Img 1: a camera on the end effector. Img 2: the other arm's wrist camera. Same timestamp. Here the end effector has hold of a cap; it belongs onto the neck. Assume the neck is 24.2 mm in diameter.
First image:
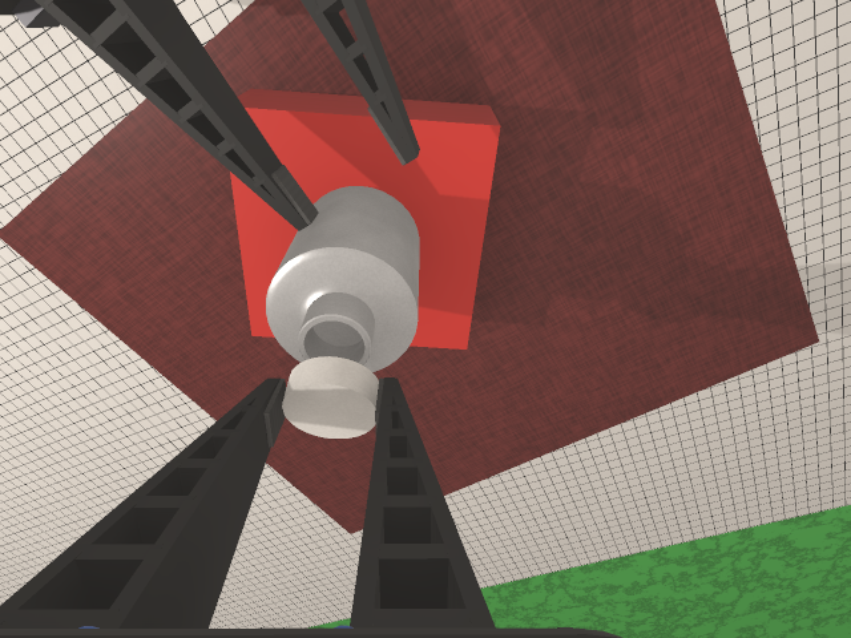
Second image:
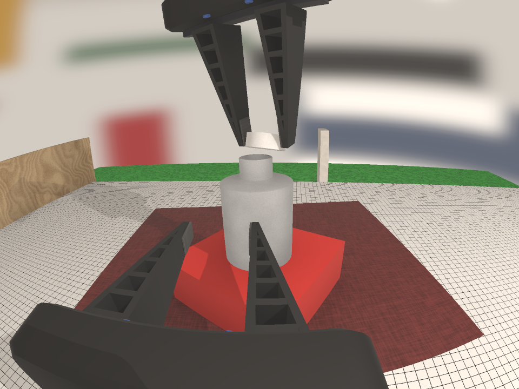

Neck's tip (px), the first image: (334, 346)
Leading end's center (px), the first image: (335, 385)
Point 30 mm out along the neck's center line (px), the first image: (318, 409)
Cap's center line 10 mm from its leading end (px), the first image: (330, 410)
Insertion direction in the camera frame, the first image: [0.02, -0.55, 0.84]
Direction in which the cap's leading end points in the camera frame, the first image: [0.05, -0.71, 0.70]
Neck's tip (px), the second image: (255, 157)
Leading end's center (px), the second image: (265, 148)
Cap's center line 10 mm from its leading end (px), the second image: (266, 135)
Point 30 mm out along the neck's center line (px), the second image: (254, 115)
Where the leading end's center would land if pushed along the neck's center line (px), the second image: (265, 154)
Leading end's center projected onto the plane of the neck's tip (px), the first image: (337, 378)
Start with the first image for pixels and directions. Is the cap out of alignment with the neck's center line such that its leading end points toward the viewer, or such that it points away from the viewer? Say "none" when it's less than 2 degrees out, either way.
Toward
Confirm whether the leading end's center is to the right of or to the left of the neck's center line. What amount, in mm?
Right, 3 mm
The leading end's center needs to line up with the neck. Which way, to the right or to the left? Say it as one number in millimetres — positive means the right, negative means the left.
-3
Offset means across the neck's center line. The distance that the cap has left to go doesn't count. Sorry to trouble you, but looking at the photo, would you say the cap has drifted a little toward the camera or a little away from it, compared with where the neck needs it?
away
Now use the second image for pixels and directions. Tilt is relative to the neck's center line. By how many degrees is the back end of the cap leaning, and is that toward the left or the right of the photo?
8°, toward the right.
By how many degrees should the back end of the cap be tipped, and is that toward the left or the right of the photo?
8°, toward the left.
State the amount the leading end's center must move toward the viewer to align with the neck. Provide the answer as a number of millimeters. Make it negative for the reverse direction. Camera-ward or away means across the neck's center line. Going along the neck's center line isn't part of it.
11
